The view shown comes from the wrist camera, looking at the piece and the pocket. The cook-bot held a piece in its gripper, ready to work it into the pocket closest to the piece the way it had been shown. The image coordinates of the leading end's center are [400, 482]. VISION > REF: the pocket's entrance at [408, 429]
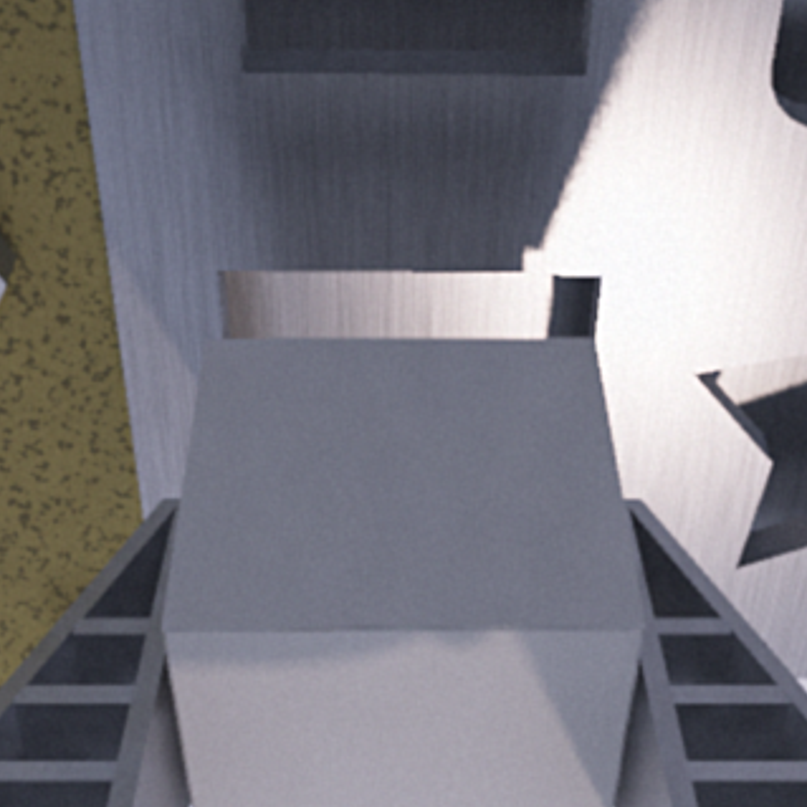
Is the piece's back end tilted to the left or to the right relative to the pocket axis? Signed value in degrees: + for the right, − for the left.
0
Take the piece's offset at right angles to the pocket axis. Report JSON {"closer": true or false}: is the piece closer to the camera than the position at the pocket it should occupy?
{"closer": true}
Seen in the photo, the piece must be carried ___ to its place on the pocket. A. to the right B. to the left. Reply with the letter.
A
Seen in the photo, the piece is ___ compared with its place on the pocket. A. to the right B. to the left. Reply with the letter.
B
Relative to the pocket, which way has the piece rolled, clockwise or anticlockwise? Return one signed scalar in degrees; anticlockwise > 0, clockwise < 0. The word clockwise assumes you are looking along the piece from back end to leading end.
1
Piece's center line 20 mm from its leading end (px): [402, 618]
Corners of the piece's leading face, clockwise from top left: [205, 336], [596, 335], [565, 605], [236, 606]
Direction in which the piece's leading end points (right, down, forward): [-0.01, -0.70, 0.72]
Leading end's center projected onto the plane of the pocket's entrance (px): [401, 350]
